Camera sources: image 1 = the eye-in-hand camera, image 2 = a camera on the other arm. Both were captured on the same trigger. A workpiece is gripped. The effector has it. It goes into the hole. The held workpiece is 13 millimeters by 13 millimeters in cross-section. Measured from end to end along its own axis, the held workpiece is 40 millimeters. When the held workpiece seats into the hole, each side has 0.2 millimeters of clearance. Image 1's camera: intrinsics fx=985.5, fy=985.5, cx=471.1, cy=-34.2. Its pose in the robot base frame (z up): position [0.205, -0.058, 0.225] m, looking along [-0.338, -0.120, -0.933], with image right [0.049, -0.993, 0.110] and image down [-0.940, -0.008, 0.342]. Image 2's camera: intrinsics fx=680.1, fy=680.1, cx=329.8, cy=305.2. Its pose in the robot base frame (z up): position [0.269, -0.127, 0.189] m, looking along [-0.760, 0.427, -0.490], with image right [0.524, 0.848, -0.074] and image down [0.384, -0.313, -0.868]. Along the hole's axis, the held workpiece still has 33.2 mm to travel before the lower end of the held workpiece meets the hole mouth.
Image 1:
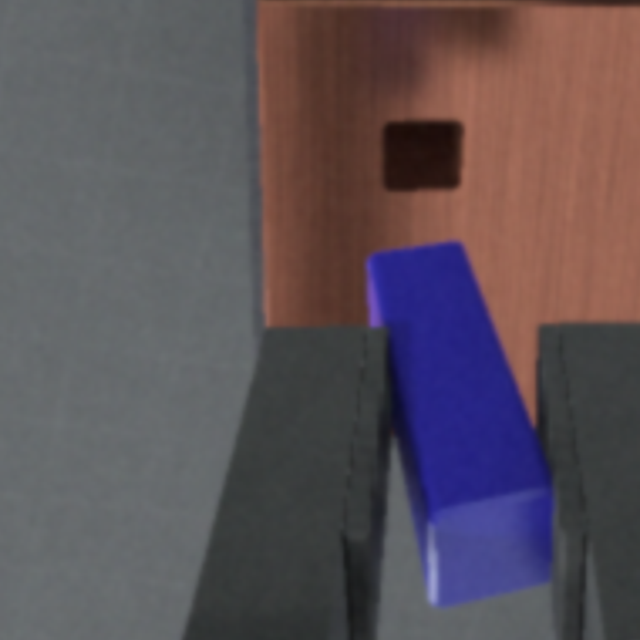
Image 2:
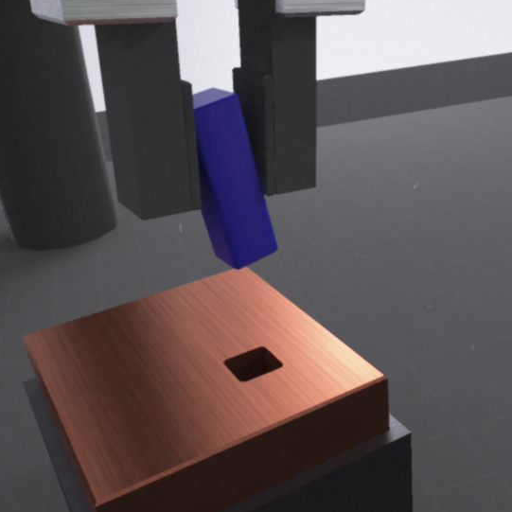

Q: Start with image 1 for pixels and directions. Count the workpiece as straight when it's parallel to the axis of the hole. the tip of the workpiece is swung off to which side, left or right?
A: left
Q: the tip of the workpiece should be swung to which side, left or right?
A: right
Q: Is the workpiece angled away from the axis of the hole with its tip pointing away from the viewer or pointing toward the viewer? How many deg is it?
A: toward, 1.5 deg
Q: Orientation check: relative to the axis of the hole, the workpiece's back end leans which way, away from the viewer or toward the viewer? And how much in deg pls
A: away, 1.5 deg
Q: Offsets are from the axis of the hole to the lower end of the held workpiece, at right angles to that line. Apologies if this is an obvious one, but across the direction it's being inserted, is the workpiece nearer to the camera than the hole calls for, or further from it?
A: nearer
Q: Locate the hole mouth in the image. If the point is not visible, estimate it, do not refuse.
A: (422, 156)
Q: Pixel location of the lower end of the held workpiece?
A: (416, 284)
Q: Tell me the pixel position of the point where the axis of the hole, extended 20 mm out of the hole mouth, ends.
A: (431, 227)
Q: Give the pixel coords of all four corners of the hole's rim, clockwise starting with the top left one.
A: (382, 120), (464, 119), (461, 190), (381, 191)
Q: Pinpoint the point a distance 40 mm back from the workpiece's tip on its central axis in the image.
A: (494, 549)
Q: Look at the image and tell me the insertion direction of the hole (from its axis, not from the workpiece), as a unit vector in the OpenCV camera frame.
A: [-0.11, -0.34, 0.93]
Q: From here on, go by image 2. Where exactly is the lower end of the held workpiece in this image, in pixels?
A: (246, 253)
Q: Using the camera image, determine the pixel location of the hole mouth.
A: (253, 363)
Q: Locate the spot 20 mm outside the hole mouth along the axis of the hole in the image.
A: (243, 301)
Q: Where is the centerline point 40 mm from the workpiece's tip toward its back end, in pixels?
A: (201, 100)
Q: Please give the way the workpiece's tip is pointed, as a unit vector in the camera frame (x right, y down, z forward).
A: [0.19, 0.82, 0.53]
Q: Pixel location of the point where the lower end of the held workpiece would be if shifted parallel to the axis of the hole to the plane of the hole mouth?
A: (262, 360)
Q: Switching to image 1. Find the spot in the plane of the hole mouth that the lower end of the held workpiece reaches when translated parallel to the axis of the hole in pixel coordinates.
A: (405, 154)
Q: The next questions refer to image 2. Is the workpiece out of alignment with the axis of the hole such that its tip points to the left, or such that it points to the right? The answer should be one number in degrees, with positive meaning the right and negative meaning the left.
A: +7.2
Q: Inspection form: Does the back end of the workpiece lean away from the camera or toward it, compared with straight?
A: The back end leans 2.3° toward the camera.
